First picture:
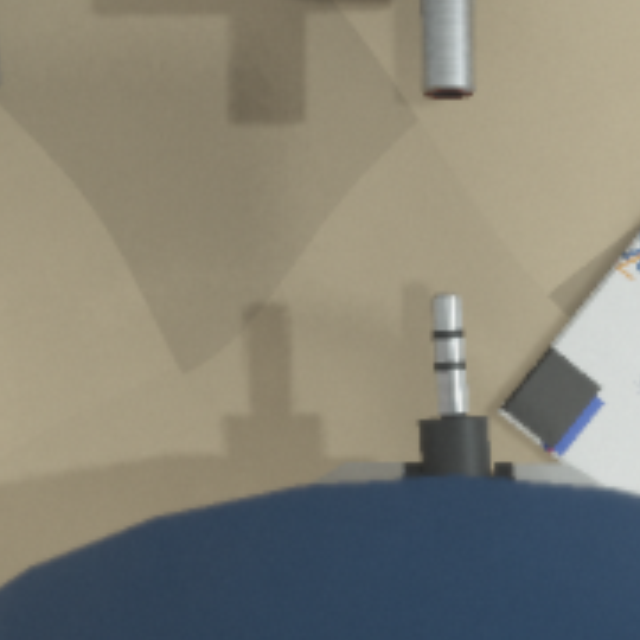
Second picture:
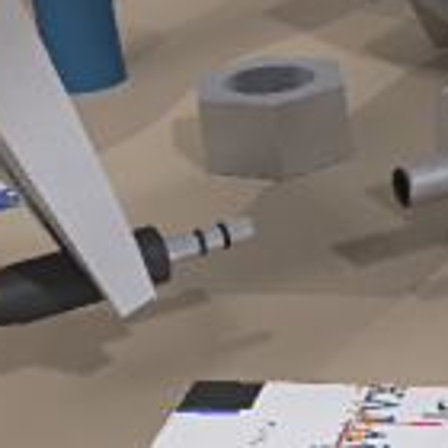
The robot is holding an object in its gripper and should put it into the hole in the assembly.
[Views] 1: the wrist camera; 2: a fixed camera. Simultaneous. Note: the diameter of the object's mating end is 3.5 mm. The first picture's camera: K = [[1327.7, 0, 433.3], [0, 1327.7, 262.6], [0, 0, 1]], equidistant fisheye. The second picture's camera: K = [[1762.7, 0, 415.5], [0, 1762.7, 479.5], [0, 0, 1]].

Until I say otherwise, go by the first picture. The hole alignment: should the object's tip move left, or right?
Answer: right
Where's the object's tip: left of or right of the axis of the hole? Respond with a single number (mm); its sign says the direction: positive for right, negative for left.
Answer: -1
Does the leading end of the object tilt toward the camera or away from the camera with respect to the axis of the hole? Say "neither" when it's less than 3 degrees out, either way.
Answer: neither
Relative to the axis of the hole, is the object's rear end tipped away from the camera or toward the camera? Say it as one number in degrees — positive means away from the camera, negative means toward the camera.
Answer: 0
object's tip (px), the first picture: (445, 293)
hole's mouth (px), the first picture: (448, 94)
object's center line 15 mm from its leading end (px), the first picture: (453, 426)
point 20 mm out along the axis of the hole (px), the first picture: (451, 268)
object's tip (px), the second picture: (252, 227)
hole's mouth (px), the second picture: (401, 187)
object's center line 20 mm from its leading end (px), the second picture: (116, 265)
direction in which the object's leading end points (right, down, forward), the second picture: [0.85, -0.32, 0.42]
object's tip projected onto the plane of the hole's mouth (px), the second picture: (399, 188)
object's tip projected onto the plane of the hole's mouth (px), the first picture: (442, 95)
